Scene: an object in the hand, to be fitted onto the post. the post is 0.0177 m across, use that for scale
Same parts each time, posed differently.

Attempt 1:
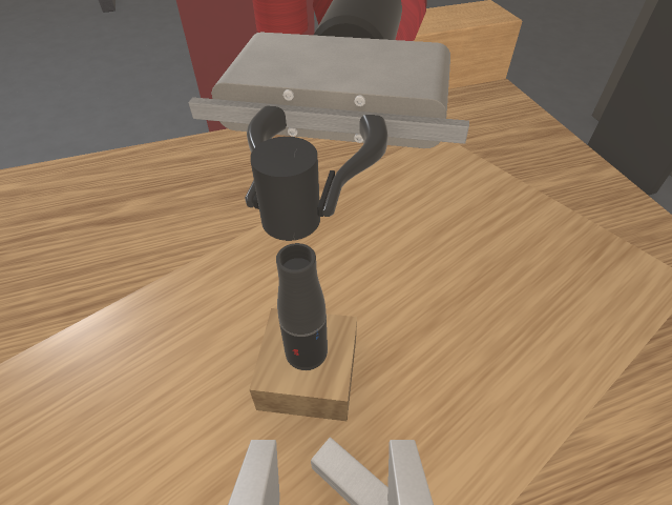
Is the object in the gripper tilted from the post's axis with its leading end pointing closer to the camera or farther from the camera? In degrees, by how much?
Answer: Farther, 0.1°
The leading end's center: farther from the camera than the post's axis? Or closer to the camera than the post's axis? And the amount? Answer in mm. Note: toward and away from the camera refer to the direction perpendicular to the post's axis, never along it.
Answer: Farther, 0.1 mm
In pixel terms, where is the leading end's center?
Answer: [291, 219]
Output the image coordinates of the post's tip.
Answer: [295, 257]
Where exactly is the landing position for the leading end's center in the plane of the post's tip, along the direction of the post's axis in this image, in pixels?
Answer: [295, 257]
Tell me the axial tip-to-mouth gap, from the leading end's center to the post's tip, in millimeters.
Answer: 22.6 mm

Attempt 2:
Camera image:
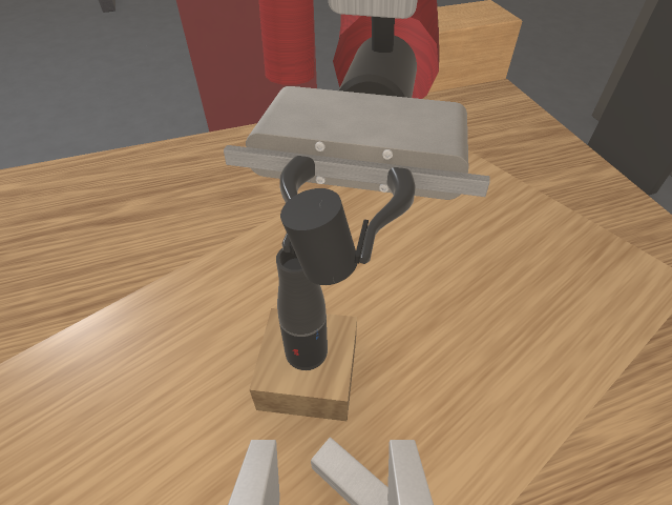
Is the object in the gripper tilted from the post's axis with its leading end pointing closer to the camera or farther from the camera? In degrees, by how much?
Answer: Closer, 3.8°
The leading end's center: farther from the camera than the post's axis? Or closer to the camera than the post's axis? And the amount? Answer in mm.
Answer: Closer, 9.1 mm
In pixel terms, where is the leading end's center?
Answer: [330, 264]
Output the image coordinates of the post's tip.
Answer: [295, 257]
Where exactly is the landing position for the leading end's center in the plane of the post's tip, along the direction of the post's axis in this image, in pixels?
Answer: [330, 270]
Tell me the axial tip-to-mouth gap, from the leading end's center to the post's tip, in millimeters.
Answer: 4.4 mm

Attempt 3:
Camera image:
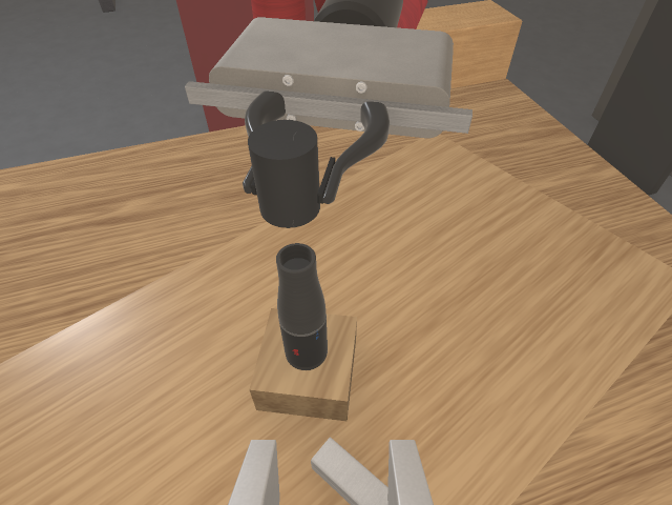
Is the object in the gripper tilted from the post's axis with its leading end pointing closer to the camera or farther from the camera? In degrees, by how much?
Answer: 0.0°
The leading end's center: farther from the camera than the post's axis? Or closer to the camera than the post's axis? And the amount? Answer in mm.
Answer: 0.0 mm
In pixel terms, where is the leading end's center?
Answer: [290, 207]
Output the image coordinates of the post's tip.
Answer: [295, 257]
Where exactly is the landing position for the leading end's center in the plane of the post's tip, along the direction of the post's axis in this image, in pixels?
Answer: [295, 257]
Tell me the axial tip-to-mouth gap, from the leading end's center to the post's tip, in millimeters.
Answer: 29.5 mm

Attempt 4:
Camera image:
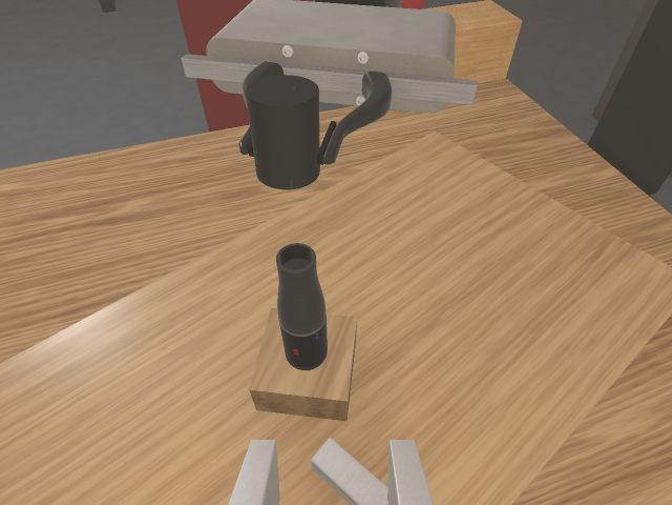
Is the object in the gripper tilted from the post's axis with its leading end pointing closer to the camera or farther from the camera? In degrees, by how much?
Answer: Closer, 4.5°
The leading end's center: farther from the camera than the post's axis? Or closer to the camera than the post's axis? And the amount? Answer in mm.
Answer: Farther, 3.4 mm
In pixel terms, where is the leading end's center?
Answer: [288, 171]
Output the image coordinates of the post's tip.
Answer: [295, 257]
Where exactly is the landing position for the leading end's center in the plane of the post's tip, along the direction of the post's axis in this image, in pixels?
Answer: [296, 251]
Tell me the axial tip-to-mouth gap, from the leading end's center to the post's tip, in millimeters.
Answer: 44.0 mm

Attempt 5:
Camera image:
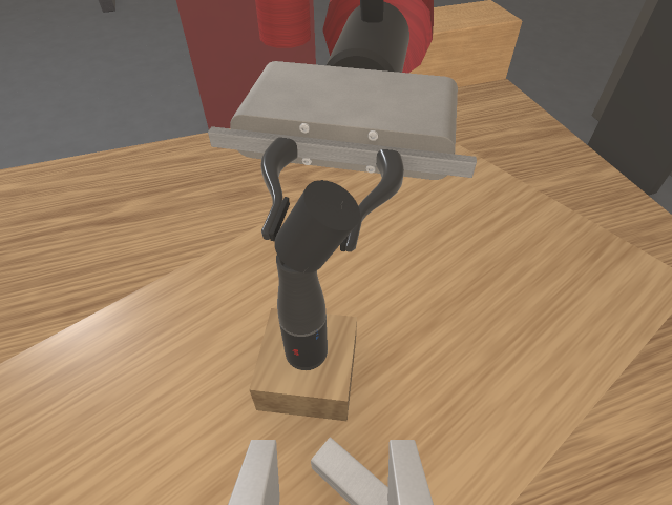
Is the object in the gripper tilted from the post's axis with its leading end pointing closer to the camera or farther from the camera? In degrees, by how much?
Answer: Farther, 9.2°
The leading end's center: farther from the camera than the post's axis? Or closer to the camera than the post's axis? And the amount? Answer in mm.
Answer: Closer, 2.3 mm
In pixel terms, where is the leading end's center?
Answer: [300, 249]
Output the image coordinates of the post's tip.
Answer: [295, 257]
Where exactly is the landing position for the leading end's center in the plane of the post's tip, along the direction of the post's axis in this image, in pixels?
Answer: [301, 260]
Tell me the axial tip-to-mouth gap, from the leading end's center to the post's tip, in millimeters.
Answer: 7.3 mm

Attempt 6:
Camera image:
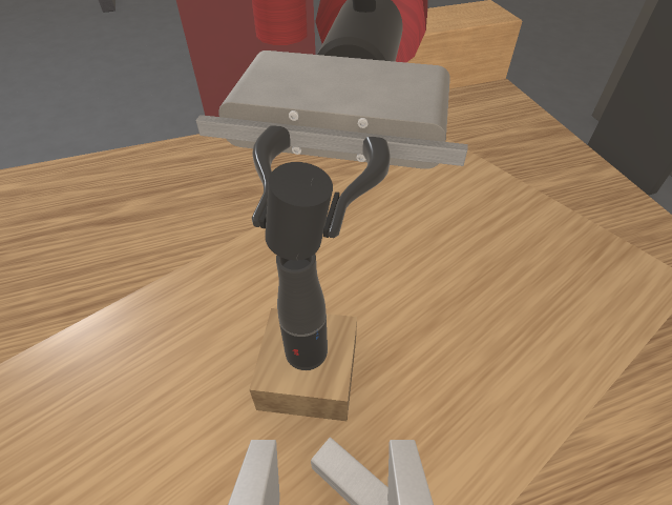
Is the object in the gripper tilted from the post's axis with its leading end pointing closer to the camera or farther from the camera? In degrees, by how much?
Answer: Farther, 4.6°
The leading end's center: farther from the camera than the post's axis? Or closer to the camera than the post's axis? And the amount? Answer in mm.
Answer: Closer, 0.4 mm
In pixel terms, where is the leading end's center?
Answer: [293, 238]
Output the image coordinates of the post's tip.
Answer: [295, 257]
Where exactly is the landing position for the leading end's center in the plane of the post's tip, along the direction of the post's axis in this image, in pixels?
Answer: [295, 258]
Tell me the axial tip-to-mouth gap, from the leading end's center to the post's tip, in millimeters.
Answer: 12.5 mm

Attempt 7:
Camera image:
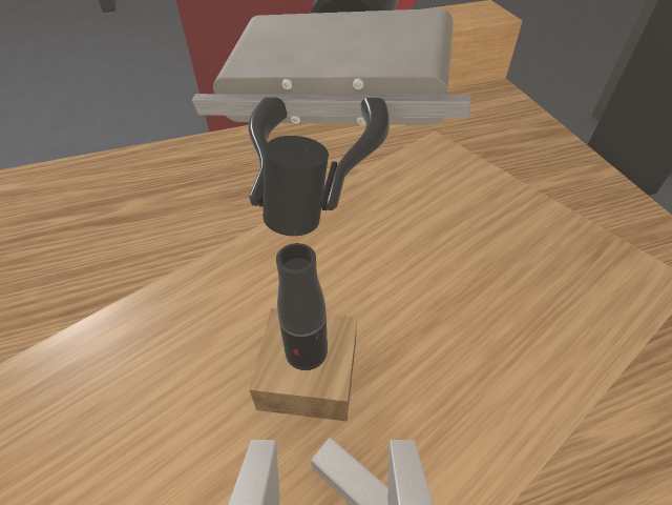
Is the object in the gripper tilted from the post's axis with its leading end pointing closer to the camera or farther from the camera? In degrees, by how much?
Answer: Closer, 4.7°
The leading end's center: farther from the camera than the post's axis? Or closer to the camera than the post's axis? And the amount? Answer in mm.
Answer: Farther, 4.5 mm
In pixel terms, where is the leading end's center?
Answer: [291, 218]
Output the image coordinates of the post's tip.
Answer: [295, 257]
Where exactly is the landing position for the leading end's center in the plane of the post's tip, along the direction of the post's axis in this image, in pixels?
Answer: [295, 249]
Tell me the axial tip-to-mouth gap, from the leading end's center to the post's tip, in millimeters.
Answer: 19.5 mm

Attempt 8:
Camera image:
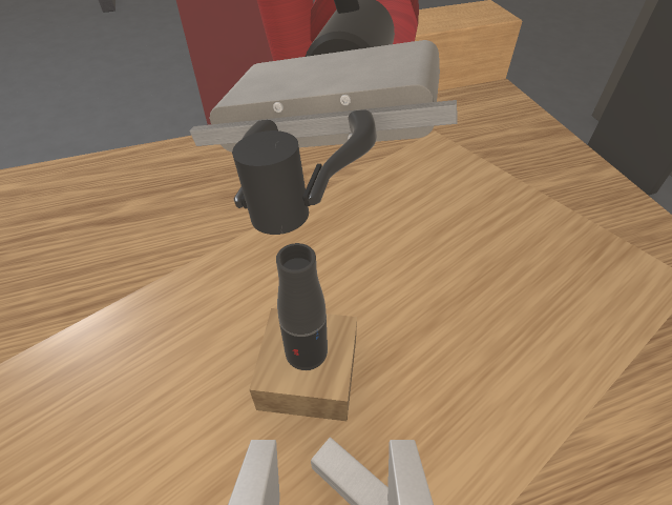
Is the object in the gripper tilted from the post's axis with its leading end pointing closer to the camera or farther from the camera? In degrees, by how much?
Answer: Closer, 4.5°
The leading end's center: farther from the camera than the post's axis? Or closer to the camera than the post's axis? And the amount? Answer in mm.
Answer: Farther, 2.2 mm
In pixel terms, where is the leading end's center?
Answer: [280, 215]
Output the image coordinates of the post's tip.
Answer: [295, 257]
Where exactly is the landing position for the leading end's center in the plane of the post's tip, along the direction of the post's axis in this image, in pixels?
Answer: [285, 254]
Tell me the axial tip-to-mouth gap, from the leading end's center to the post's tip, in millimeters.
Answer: 23.7 mm
